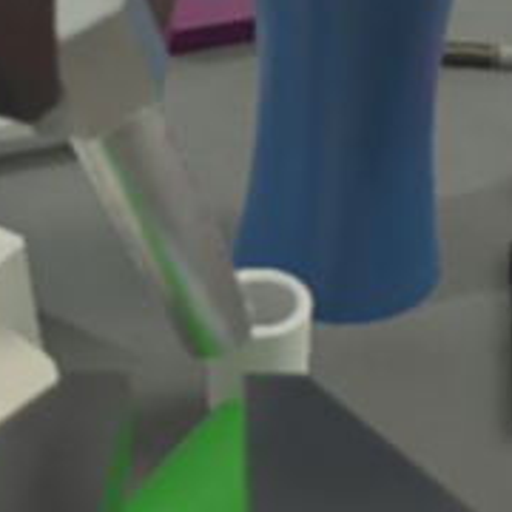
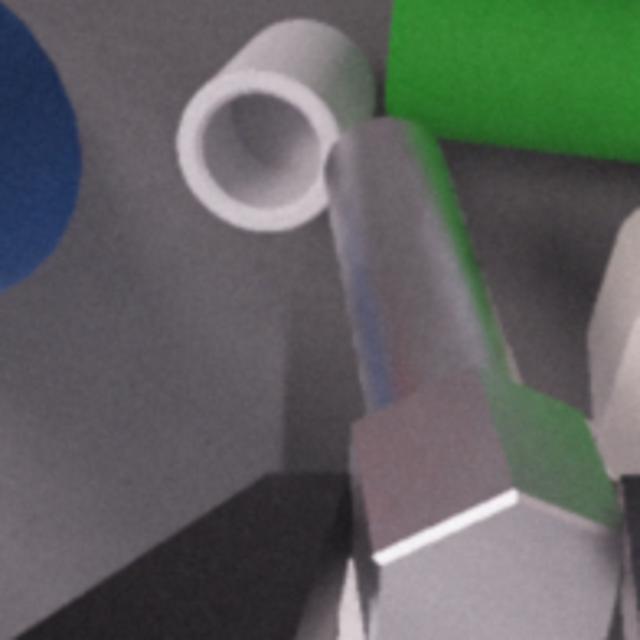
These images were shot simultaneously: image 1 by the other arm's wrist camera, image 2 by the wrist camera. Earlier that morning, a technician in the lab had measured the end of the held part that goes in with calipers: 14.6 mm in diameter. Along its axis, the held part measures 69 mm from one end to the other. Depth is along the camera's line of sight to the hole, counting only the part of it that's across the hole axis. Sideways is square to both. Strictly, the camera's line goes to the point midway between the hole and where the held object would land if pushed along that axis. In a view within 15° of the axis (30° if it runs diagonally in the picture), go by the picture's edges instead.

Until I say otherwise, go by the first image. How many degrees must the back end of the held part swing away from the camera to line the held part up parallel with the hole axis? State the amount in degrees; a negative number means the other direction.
6

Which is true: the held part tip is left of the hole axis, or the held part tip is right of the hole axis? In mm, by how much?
8 mm left

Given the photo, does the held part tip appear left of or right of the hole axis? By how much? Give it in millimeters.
8 mm left

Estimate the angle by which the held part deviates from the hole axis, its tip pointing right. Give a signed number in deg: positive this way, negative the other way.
17

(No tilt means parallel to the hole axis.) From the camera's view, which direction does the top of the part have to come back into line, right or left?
Right

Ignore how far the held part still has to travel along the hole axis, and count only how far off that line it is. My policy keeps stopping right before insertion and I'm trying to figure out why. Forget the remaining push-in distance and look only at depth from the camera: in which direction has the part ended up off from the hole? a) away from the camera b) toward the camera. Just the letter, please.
b
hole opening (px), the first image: (258, 300)
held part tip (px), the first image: (216, 327)
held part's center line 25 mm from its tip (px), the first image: (168, 229)
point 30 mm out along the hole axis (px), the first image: (259, 168)
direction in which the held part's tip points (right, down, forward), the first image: [0.32, 0.68, 0.66]
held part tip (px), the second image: (384, 172)
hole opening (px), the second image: (260, 154)
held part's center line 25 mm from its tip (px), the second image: (415, 289)
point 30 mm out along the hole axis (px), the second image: (201, 236)
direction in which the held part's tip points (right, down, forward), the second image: [-0.21, -0.60, 0.77]
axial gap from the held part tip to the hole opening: 5 mm
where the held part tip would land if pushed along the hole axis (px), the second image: (388, 161)
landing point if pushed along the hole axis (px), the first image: (217, 347)

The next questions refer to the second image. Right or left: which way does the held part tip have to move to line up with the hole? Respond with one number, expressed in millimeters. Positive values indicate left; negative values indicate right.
14

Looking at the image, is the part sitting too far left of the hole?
No

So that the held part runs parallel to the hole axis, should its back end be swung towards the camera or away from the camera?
towards

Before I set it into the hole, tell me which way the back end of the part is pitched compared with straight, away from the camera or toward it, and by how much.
Away from the camera by 4°
